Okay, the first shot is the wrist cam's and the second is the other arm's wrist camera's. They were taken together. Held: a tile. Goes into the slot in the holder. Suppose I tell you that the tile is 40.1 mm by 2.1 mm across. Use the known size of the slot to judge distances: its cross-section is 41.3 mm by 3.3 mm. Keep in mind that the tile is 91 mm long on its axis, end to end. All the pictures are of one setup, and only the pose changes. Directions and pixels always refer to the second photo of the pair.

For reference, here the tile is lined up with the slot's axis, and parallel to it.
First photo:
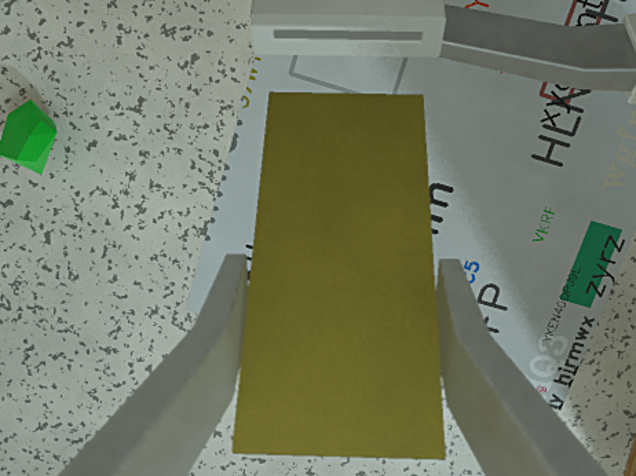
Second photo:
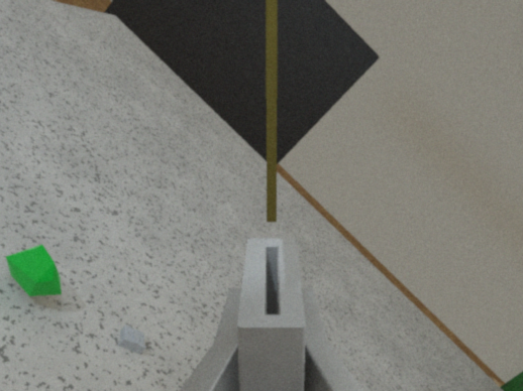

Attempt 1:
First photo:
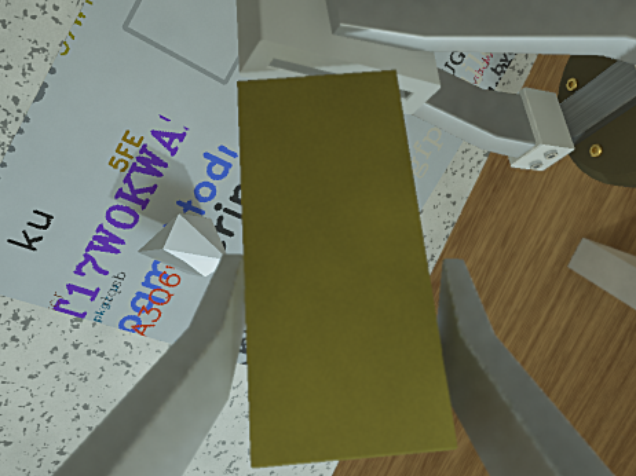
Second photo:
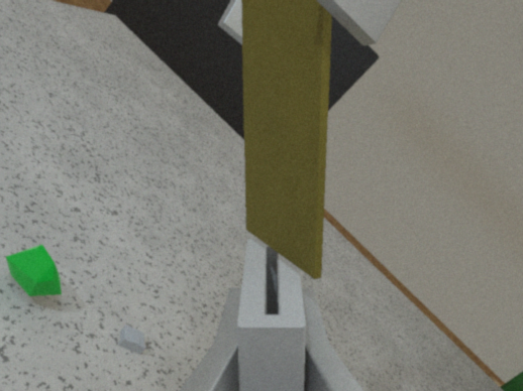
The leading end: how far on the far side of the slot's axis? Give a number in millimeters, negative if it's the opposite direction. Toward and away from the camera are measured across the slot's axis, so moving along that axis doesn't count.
9.3
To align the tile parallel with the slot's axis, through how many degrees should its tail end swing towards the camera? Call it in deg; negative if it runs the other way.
0
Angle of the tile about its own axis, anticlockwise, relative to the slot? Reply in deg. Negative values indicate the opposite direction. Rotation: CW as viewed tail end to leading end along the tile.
28

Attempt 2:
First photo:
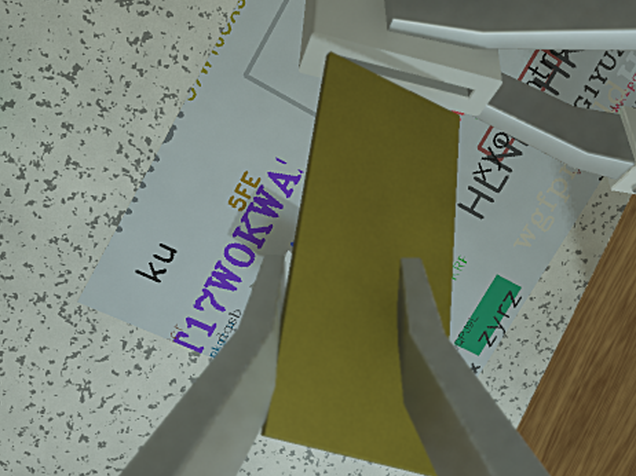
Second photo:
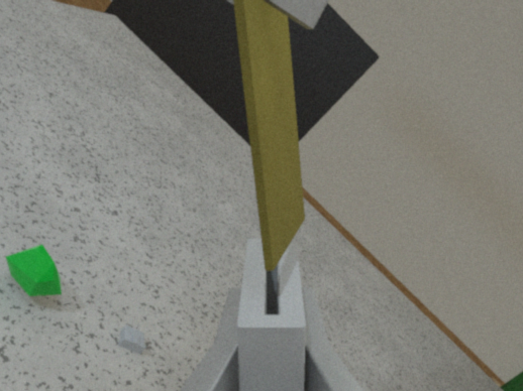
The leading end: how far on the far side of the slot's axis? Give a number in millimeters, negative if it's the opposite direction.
3.2
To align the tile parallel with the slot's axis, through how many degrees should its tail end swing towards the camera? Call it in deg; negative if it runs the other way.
3
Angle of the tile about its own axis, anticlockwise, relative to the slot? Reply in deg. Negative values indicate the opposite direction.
-14
